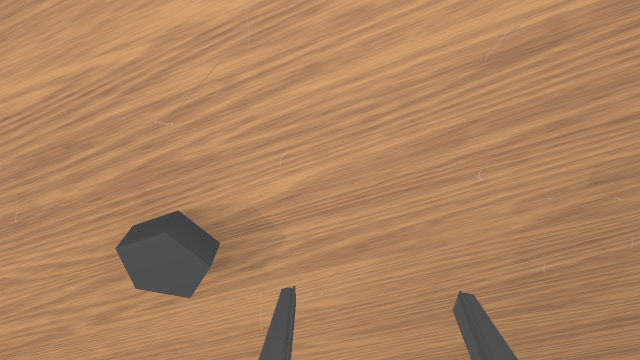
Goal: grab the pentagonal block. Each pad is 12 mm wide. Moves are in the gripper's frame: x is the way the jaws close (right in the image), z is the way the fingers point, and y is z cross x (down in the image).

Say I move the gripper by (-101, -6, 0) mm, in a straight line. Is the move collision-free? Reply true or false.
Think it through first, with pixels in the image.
Path of the gripper's tip: (375, 298) to (126, 280)
Height above the table: 62 mm to 62 mm
Nothing is in the way.
Answer: true

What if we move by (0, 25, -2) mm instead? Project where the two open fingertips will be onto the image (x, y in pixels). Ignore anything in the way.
(295, 337) and (443, 342)

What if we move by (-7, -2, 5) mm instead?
(279, 282) and (436, 287)

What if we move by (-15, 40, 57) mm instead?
(279, 263) and (385, 267)

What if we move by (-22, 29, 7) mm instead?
(251, 324) and (390, 328)

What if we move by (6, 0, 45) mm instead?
(314, 226) and (439, 230)

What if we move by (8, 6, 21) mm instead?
(315, 269) and (453, 273)
